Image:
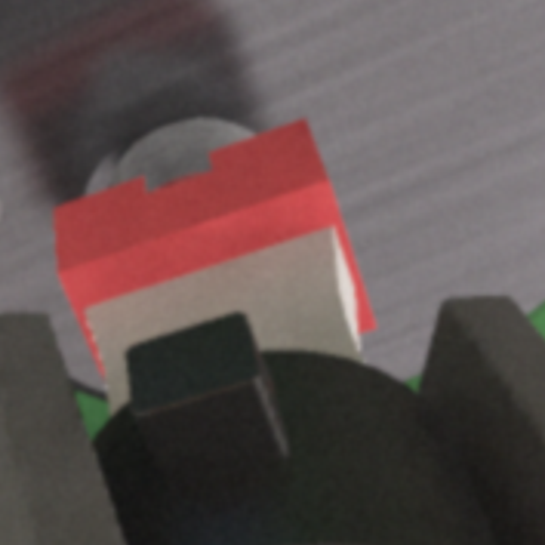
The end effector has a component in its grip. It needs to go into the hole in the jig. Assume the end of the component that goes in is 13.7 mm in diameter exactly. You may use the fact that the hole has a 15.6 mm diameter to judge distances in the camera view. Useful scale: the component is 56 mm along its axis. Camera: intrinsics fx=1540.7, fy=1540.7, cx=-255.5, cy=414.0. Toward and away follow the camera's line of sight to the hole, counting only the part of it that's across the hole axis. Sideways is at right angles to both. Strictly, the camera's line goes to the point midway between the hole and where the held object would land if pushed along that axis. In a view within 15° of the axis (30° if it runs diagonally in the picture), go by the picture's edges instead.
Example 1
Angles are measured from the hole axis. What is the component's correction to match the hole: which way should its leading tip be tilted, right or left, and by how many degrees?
Left, 7 degrees
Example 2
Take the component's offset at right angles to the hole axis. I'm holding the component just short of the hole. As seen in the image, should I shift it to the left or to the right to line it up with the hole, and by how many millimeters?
To the left, 1 mm
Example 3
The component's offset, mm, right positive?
1 mm
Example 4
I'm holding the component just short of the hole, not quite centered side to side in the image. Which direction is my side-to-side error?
Rightward.
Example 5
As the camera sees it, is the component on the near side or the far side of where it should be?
the near side
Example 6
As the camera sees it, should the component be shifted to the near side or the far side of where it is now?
the far side
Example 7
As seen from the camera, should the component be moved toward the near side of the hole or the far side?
far
